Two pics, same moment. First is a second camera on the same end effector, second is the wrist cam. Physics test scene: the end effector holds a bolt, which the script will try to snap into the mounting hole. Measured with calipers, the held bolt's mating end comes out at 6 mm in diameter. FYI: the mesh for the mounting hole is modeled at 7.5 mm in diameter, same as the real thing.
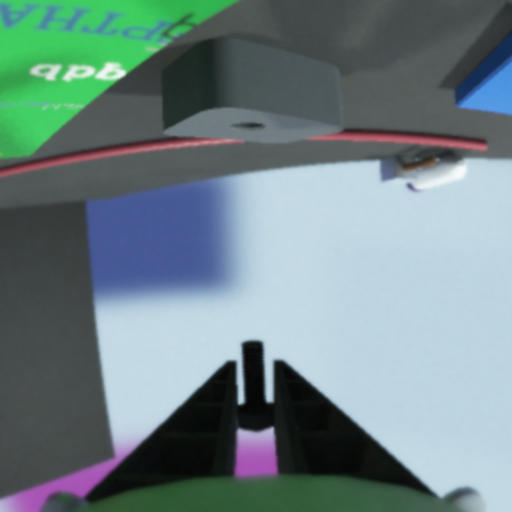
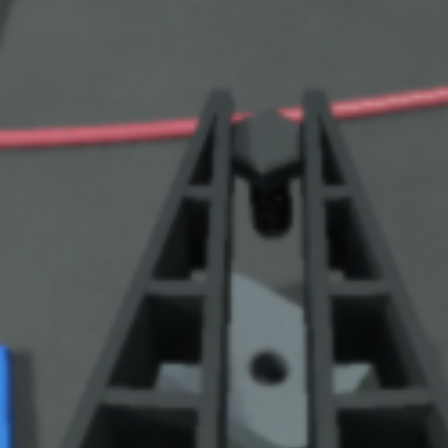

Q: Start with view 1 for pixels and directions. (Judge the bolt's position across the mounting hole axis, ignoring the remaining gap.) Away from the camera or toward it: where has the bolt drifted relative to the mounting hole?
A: Away from it

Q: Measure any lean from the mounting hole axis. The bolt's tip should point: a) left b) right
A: b

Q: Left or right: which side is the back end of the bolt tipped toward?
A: Right
